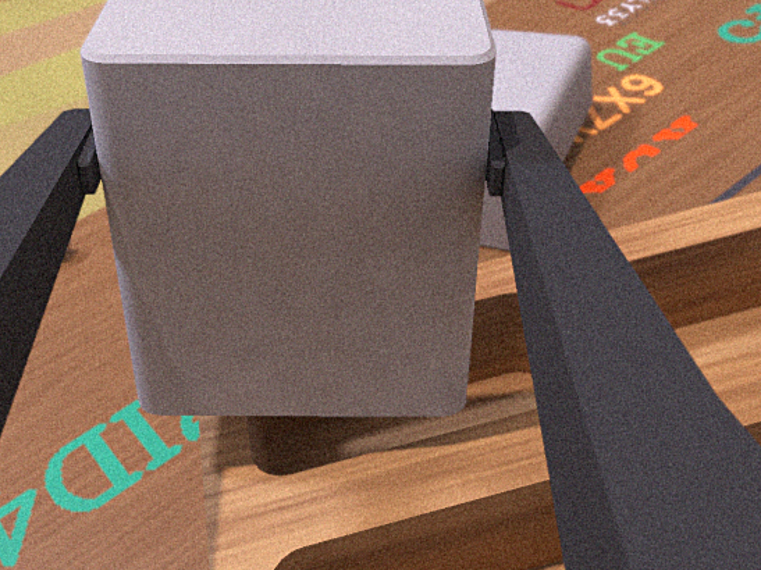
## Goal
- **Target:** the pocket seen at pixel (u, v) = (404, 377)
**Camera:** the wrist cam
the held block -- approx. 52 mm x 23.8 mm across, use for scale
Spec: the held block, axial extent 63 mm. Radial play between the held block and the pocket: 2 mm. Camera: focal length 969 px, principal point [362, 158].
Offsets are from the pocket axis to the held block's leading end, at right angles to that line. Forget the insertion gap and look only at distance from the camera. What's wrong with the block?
Too close to the camera.

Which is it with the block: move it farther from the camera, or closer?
Move it farther from the camera, 0.7 mm.

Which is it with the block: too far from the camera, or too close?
Too close to the camera, 0.7 mm.

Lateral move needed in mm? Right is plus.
15.9 mm

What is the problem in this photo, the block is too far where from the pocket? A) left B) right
A

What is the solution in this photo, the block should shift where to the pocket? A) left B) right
B

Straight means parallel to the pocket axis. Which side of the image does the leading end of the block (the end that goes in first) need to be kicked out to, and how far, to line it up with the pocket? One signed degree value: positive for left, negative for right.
-9.5°

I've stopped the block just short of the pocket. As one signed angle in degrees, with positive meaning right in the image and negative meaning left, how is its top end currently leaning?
9.5°

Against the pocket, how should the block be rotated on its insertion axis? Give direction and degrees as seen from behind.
Anticlockwise 11.2°

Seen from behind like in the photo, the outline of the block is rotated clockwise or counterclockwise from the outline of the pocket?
clockwise
